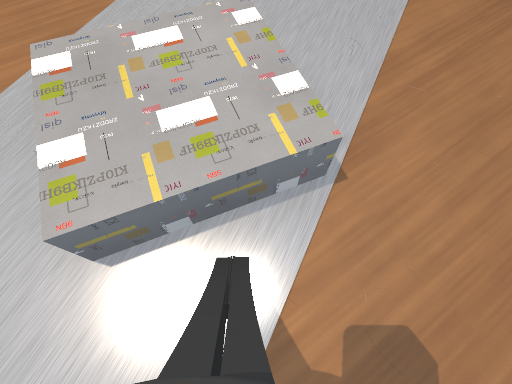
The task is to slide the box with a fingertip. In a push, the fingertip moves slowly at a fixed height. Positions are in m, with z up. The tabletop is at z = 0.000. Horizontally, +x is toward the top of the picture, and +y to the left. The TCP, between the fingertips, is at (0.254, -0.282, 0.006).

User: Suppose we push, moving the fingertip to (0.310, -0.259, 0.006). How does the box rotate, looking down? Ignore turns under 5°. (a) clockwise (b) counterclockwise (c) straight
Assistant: c

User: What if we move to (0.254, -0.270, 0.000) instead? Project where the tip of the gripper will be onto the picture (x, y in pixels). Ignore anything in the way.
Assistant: (209, 265)
